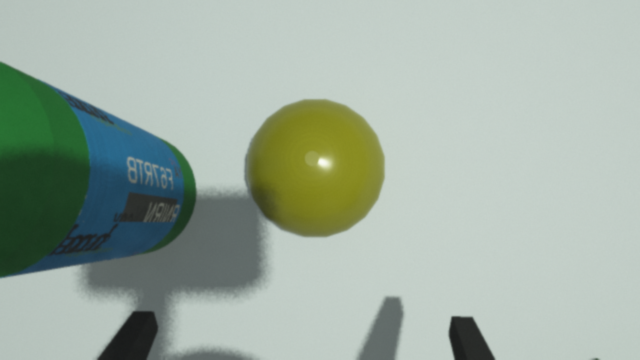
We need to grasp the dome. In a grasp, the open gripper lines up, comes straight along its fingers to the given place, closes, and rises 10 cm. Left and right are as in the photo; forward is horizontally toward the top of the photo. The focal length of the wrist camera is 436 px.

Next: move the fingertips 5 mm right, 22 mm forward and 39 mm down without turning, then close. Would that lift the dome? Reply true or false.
false

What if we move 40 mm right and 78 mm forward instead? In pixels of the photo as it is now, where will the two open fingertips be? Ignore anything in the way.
(291, 66) and (574, 64)

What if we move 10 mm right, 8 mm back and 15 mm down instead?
(205, 334) and (470, 339)
